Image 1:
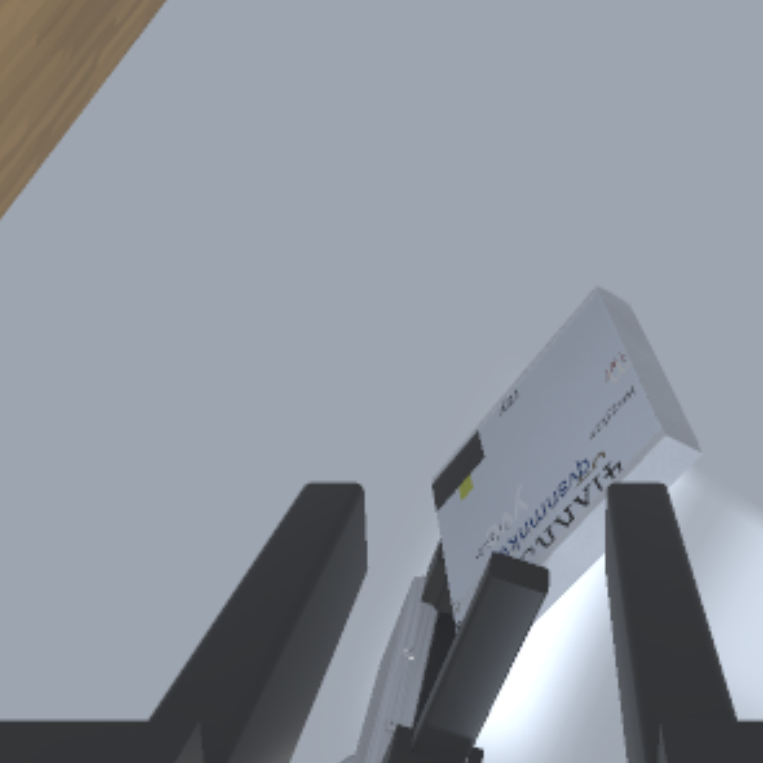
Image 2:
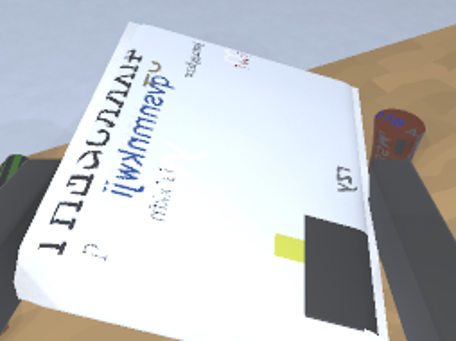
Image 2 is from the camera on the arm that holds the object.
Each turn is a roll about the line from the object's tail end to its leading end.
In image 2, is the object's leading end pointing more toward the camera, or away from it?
Away
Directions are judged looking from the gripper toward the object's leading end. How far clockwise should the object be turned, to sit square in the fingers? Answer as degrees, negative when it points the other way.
-17
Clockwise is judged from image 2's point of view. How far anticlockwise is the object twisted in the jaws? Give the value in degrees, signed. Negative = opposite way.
-17
